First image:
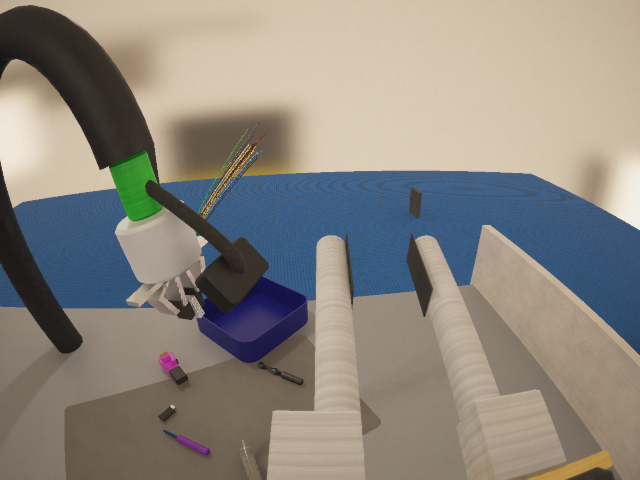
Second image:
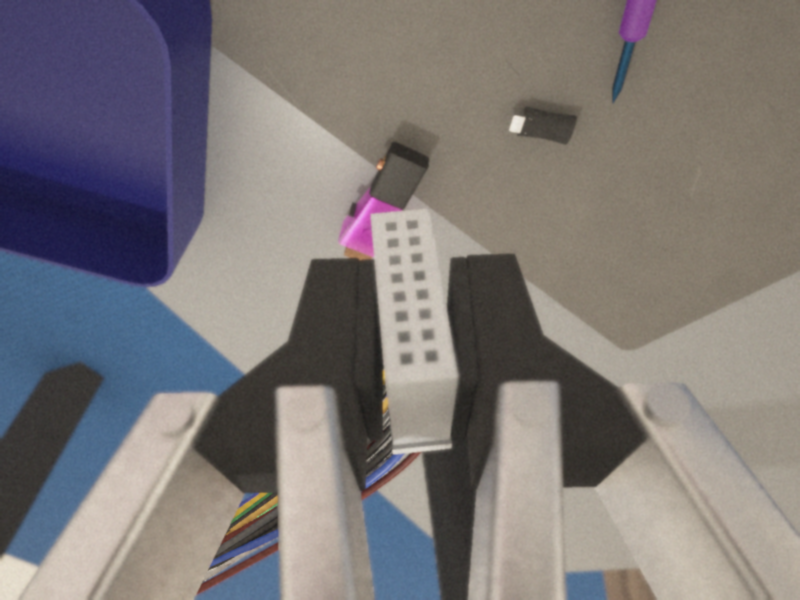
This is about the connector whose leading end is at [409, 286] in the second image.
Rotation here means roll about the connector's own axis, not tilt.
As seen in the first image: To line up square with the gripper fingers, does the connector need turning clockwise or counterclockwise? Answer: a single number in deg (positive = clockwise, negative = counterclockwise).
5

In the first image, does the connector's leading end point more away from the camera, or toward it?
Toward

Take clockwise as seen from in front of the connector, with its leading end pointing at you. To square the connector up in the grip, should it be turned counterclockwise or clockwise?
Clockwise
